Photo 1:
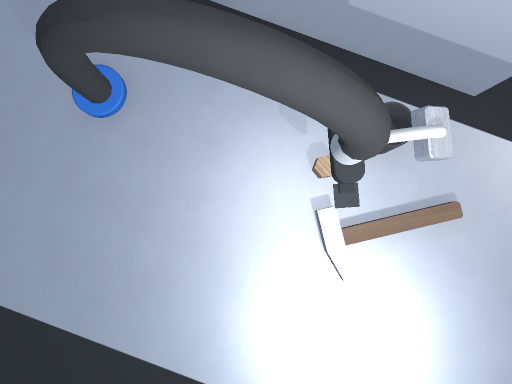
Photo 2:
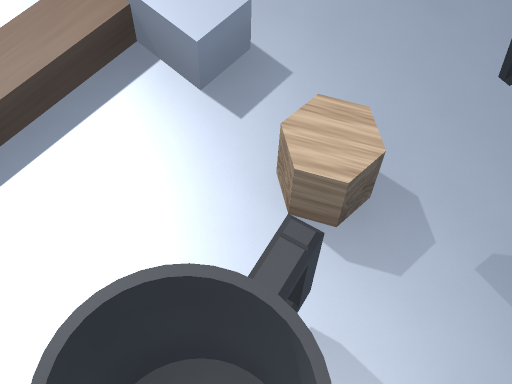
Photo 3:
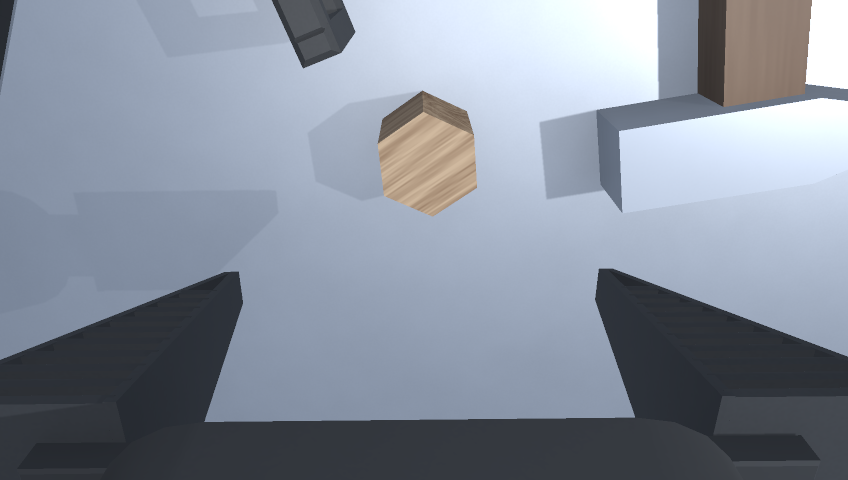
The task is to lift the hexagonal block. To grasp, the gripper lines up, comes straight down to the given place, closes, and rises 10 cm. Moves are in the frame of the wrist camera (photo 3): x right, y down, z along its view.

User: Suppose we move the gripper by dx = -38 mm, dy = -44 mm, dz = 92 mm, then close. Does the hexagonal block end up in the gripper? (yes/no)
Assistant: no

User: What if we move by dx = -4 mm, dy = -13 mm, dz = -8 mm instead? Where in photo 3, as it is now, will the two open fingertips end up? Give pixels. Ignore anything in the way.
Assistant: (213, 231) and (588, 228)

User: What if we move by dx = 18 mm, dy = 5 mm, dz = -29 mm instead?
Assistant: (293, 325) and (731, 321)
